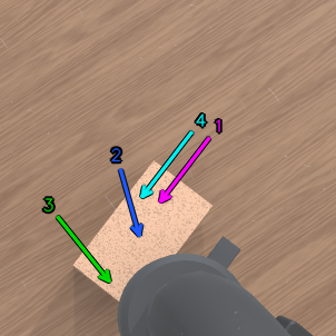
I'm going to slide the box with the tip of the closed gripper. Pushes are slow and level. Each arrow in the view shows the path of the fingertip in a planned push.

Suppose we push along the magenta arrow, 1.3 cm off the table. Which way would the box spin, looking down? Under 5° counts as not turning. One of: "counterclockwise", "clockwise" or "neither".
neither
